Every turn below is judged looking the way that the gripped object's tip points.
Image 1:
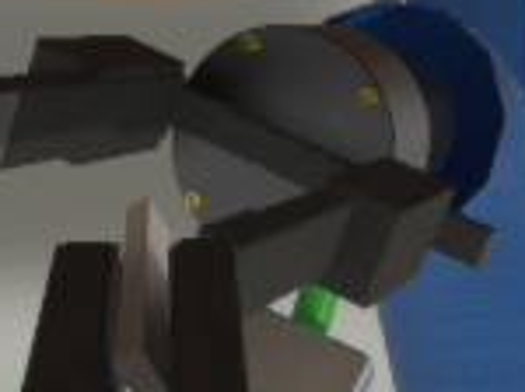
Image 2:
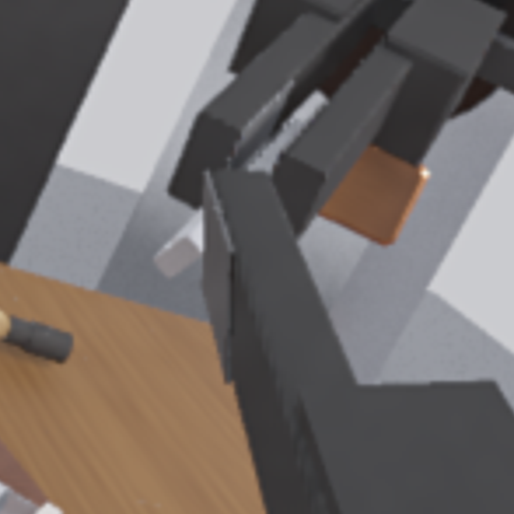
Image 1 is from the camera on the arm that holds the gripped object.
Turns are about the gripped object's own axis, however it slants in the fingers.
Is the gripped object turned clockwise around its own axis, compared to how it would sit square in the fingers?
no
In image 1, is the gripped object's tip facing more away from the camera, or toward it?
away
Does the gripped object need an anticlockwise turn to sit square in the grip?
no
